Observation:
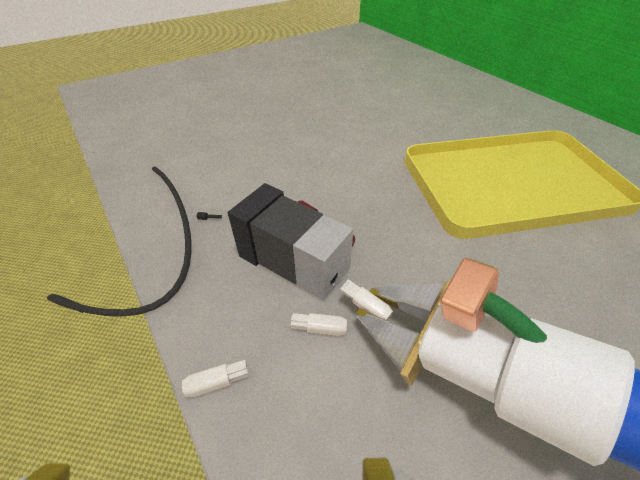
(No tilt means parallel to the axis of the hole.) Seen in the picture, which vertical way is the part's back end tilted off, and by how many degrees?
Down, 7°
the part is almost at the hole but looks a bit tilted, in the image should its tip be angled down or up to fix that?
its tip should be angled down.
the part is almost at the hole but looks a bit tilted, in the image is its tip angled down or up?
its tip is angled up.
